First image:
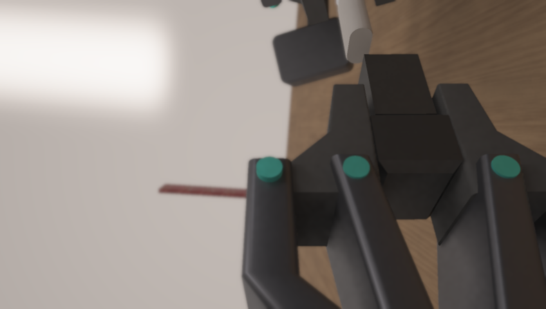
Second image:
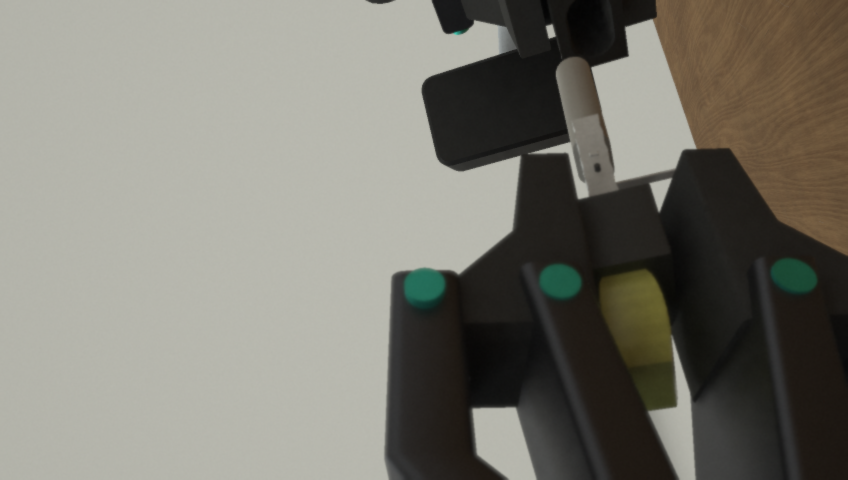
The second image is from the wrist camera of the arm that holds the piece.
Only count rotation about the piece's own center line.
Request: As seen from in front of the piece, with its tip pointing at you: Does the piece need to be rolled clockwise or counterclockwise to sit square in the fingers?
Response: counterclockwise
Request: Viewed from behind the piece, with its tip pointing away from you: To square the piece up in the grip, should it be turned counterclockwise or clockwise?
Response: clockwise
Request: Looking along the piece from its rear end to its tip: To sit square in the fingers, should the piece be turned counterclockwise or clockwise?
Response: clockwise
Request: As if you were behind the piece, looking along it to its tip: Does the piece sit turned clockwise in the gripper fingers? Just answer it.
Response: no
